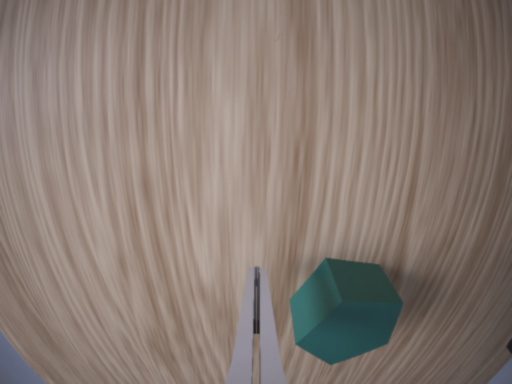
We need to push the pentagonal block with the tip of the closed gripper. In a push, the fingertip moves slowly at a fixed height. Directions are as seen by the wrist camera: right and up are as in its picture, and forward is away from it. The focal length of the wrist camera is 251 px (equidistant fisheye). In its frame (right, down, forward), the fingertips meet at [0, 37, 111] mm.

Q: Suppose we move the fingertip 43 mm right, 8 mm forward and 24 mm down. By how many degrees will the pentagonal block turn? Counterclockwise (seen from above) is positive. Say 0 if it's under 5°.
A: 0
